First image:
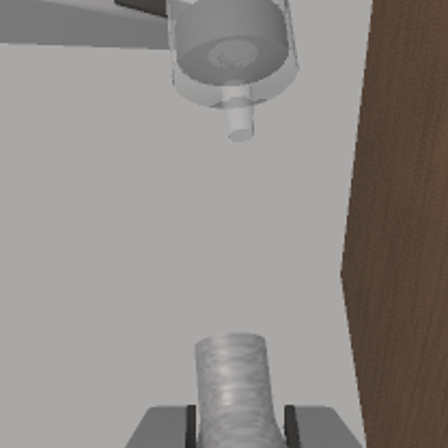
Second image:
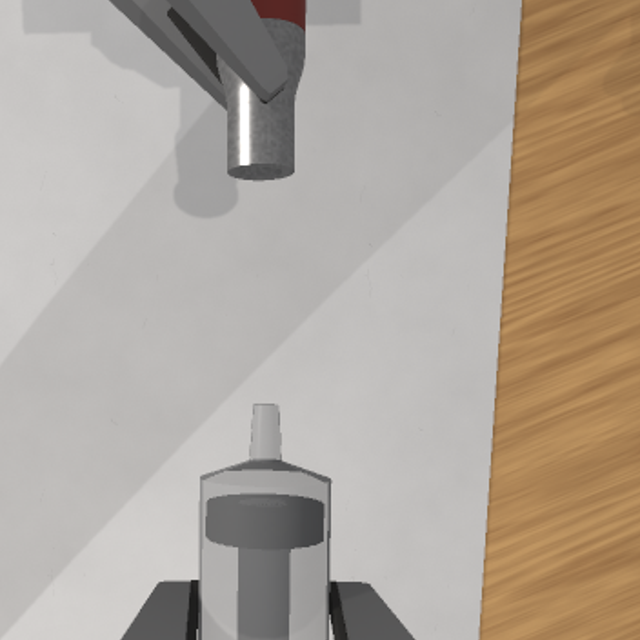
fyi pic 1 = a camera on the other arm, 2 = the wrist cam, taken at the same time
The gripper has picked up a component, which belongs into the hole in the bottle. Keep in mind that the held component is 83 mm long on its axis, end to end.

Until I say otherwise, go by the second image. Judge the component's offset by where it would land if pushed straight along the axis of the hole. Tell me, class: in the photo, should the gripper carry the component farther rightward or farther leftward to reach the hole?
It should carry it farther leftward.
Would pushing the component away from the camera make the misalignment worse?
Yes
